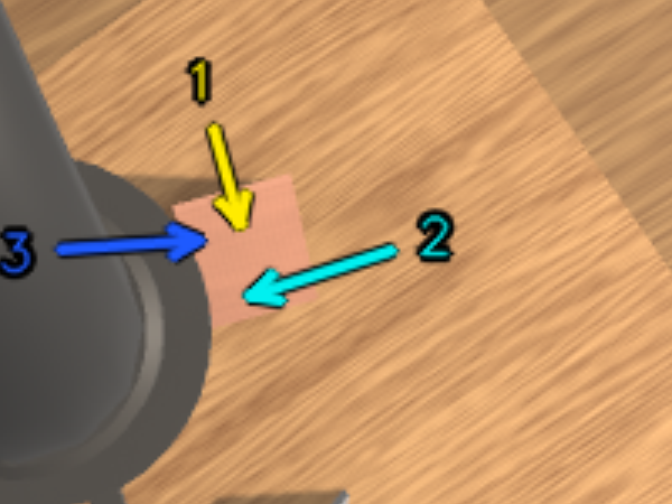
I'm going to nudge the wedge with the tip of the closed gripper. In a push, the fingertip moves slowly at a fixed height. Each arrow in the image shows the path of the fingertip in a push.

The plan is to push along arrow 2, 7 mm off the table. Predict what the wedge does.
It slides, and turns clockwise by about 45° (seen from above).
